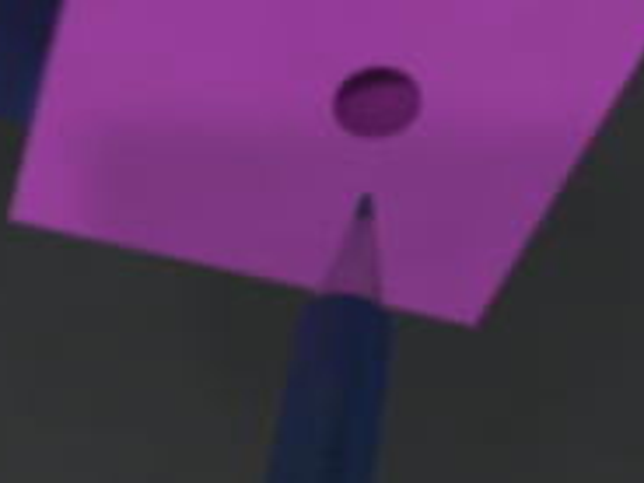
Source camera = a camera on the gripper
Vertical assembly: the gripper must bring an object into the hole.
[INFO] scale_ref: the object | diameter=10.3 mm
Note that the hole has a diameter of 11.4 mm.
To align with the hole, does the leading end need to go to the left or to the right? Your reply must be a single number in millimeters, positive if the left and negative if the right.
-2.9
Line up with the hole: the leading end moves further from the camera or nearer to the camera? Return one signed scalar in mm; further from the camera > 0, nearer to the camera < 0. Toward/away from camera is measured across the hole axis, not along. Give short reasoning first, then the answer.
Leading end at (367, 194), hole at (377, 103)
Gap along the axis ≈ 10.5 mm
Pushed straight in, it lands at (360, 142)
Its miss has a component of 35.8 px further from the camera
Scale that way ≈ 6.17 px/mm
Offset = 35.8 / 6.17 = 5.8 mm
Final answer: -5.8
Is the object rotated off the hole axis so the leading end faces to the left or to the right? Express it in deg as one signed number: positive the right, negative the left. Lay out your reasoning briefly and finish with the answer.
Leading end at (367, 194)
30 mm back along its center line: (336, 382)
If it were straight, that would be at (394, 385)
The difference has a component of 56.1 px to the left
At about 9.75 px/mm, that's 56.1 / 9.75 = 5.8 mm
Its rear end leans asin(5.8 / 30) = 11° that way, so its leading end points to the right
Final answer: 11
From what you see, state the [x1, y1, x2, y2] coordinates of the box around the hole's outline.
[332, 66, 422, 138]
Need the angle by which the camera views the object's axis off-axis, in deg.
41 degrees
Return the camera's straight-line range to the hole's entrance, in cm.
15.2 cm
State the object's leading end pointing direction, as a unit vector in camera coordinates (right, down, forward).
[0.19, -0.58, 0.79]
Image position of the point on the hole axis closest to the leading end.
(385, 155)
